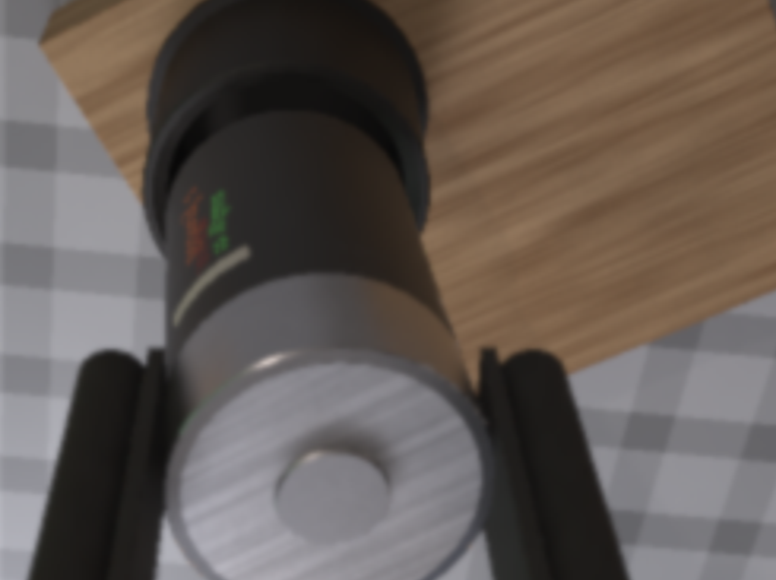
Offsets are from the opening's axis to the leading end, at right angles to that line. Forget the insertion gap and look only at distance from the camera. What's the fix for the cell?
Move it away from the camera.
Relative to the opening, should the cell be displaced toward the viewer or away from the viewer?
Away from the viewer
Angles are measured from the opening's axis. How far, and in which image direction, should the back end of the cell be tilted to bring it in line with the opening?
4.4° to the left
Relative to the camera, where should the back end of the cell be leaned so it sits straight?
Away from the camera
